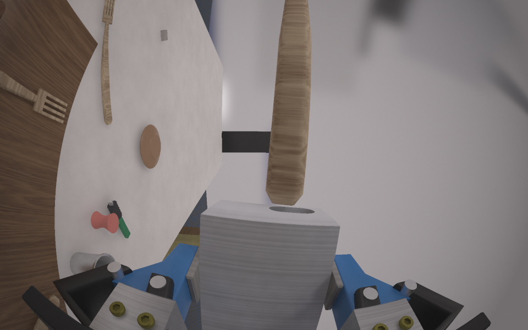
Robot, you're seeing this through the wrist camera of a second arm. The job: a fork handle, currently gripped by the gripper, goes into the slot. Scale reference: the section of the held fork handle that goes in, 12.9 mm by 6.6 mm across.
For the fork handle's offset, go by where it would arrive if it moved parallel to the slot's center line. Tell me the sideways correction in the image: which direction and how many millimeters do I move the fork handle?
Right, 3.3 mm
